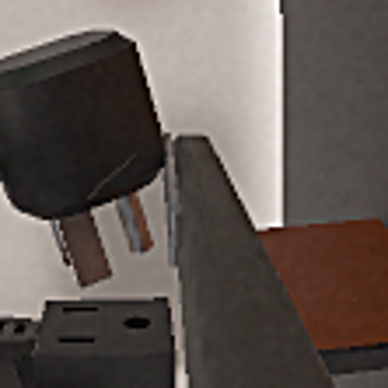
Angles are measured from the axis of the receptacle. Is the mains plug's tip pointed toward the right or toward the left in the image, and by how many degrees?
Toward the right, 15.0°
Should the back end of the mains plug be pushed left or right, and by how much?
Right, 15.0°
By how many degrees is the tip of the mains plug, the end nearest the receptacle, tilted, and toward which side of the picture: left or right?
15.0° to the right
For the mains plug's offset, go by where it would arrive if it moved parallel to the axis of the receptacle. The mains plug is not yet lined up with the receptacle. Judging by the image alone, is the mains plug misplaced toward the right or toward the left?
Toward the right
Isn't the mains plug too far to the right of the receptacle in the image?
Yes
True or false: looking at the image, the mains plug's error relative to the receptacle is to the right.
True
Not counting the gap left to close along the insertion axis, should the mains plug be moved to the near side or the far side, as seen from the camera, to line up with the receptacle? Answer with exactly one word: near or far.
near
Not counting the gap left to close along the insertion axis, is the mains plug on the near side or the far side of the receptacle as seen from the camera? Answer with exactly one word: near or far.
far
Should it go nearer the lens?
Yes
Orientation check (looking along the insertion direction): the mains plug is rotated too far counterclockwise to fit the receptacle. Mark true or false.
True
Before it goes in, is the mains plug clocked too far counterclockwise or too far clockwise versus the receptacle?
counterclockwise
